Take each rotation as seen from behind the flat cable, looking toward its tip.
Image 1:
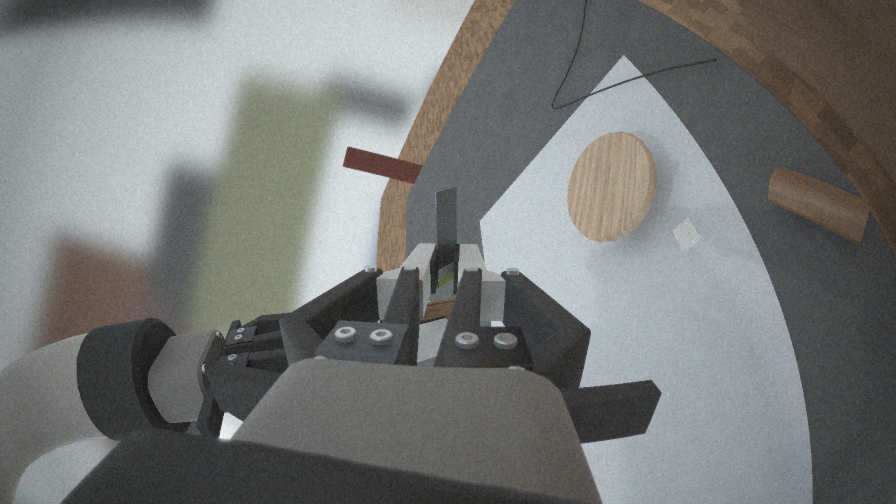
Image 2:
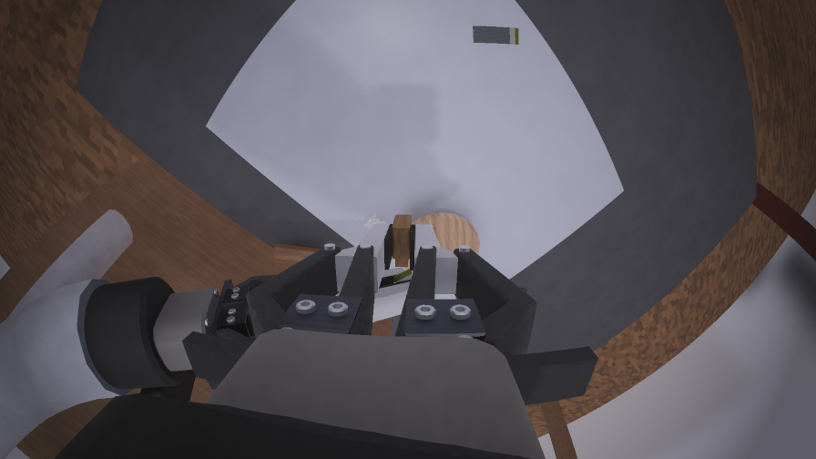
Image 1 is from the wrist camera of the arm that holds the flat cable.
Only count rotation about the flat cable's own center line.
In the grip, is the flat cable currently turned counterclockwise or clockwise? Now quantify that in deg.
30 degrees clockwise
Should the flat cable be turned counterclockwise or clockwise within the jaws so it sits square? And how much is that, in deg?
30 degrees counterclockwise
